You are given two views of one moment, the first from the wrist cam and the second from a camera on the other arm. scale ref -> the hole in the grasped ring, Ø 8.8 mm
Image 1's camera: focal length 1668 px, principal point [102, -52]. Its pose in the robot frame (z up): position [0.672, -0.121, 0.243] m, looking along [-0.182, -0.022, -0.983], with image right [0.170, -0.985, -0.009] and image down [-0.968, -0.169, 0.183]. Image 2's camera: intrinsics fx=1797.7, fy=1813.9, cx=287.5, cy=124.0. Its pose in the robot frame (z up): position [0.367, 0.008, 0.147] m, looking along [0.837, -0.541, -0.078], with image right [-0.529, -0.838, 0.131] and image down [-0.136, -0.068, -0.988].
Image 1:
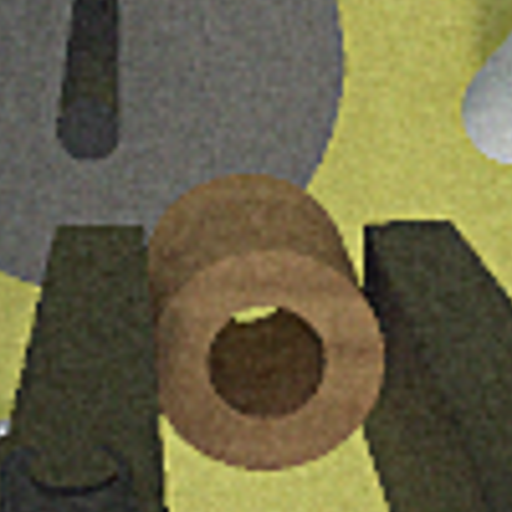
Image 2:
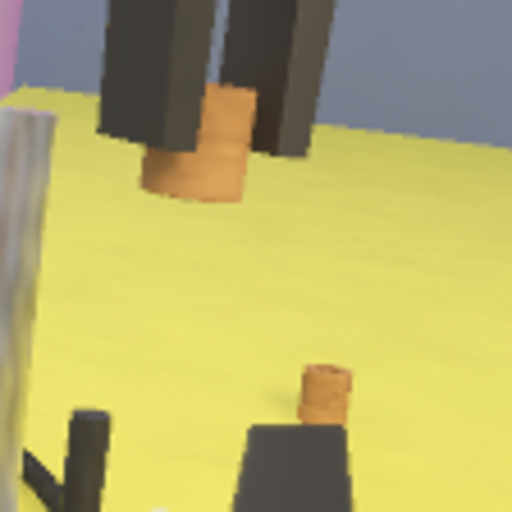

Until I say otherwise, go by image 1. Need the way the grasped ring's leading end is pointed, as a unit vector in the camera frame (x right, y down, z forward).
[0.00, -0.18, 0.98]
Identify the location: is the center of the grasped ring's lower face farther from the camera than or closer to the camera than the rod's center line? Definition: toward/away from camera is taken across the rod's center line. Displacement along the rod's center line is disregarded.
Farther
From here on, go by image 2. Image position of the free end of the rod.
[91, 413]
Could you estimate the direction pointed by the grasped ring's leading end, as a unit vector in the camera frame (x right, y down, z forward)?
[-0.14, 0.99, 0.07]
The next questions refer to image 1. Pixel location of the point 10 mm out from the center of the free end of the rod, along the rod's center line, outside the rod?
[87, 159]
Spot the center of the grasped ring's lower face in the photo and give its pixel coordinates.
[245, 270]
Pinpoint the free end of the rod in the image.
[88, 130]
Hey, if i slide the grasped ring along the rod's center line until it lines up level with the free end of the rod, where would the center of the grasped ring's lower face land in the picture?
[219, 142]
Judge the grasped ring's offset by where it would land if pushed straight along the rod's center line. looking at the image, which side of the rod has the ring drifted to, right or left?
right
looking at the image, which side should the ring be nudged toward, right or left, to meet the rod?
left
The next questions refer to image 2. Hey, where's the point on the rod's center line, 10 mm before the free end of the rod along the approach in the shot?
[99, 353]
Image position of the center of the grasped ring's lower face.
[190, 194]
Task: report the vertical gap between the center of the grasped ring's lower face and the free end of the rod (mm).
36.2
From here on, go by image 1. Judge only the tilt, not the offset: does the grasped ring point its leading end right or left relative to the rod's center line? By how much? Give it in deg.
1° left
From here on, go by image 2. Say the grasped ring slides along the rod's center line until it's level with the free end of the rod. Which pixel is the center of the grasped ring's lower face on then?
[162, 410]
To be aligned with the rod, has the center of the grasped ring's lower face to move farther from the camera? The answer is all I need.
No
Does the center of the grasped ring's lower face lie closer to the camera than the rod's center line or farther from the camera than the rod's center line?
Farther
